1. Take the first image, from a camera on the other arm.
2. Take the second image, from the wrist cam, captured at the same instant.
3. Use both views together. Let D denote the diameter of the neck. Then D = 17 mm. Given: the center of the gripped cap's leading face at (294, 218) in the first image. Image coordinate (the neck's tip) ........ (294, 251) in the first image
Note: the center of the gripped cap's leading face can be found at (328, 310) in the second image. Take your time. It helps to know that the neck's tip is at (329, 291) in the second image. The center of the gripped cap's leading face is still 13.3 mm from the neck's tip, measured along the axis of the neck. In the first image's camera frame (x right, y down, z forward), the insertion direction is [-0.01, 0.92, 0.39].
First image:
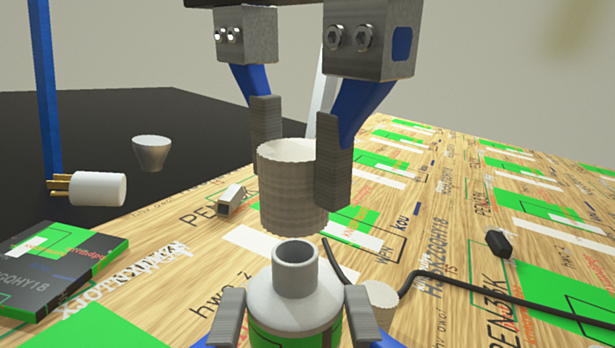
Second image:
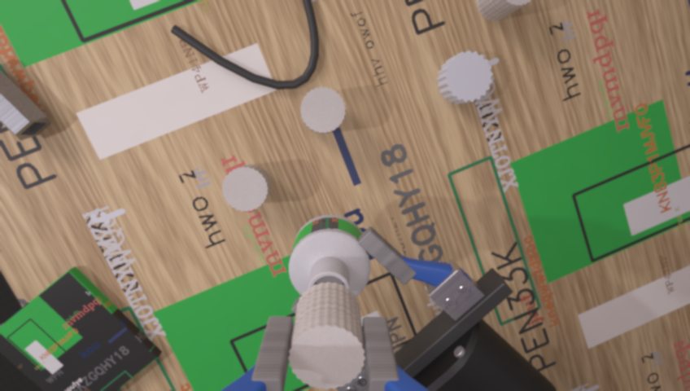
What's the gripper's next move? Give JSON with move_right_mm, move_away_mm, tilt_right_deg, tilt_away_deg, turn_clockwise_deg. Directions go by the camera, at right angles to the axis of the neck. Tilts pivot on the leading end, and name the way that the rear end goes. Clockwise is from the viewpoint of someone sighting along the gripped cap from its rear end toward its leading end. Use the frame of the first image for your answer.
{"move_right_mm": 0.0, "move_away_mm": 0.0, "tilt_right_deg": 0, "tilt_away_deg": 0, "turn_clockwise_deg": 0}
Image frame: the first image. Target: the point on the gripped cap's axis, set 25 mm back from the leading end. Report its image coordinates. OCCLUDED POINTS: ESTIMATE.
(294, 149)
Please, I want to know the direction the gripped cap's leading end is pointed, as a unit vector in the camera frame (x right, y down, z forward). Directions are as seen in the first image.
[-0.01, 0.92, 0.39]
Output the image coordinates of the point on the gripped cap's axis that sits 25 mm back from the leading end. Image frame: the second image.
(326, 357)
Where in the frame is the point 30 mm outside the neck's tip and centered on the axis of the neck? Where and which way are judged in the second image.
(327, 339)
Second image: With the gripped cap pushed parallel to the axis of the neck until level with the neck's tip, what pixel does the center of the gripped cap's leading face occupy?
(329, 291)
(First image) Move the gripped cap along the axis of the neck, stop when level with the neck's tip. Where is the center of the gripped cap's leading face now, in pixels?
(294, 251)
